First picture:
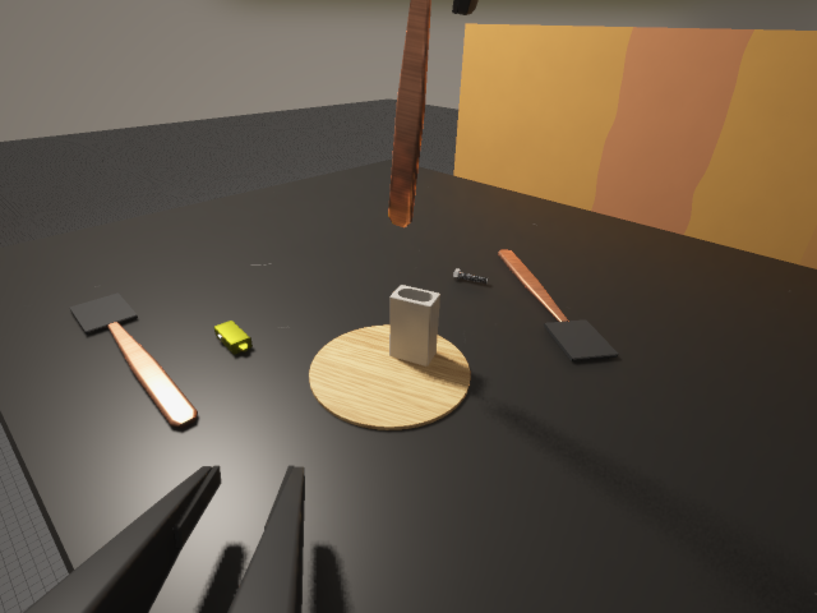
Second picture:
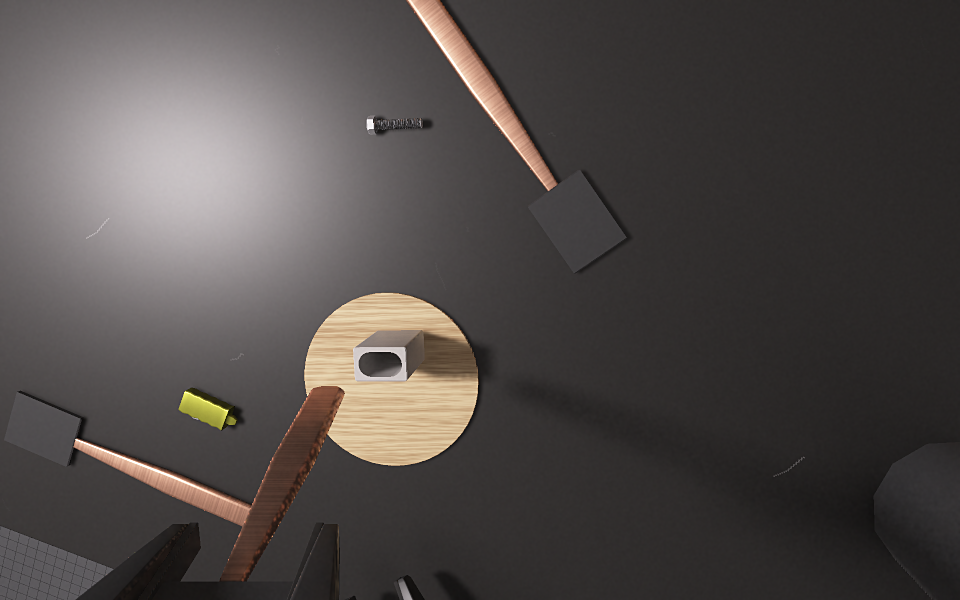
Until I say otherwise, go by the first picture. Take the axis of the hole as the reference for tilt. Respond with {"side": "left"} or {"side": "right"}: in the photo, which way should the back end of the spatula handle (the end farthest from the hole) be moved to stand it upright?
{"side": "left"}
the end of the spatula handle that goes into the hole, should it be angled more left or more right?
right
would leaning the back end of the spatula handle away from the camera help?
yes
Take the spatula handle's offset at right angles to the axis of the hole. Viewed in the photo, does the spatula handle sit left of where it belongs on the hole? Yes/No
Yes
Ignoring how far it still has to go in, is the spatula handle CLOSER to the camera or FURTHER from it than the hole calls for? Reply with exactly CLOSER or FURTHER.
FURTHER
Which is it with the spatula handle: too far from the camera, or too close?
Too far from the camera, 4 mm.
